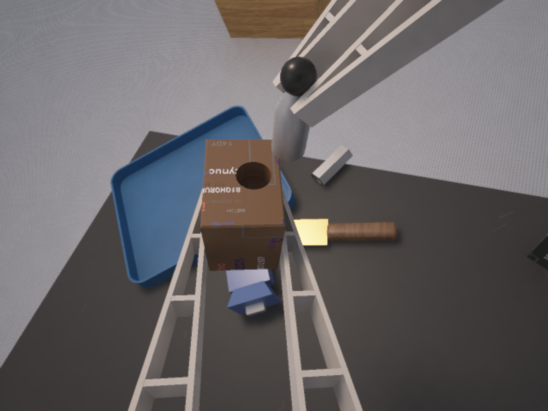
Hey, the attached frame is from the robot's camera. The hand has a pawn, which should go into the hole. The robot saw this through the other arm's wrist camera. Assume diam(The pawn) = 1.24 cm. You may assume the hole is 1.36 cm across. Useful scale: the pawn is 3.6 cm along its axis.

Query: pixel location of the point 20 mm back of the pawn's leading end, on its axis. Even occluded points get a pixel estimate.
(294, 106)
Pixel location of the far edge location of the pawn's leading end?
(288, 138)
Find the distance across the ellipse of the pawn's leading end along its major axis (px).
31 px
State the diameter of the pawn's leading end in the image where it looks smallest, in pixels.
22 px
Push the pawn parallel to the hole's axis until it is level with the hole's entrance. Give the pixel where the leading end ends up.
(286, 165)
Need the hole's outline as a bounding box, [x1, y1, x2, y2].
[235, 161, 271, 189]
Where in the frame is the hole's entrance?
(253, 175)
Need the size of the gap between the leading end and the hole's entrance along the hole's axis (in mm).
8.9 mm
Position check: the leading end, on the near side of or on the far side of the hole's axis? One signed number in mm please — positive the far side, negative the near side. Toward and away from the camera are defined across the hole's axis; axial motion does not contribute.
6.3
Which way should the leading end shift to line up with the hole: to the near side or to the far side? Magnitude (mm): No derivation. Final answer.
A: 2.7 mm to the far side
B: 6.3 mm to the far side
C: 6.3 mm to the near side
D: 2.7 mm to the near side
C
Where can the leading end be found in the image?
(288, 149)
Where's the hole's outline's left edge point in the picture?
(235, 173)
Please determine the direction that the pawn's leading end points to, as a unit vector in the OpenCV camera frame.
[-0.06, 0.57, 0.82]
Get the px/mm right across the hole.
2.6
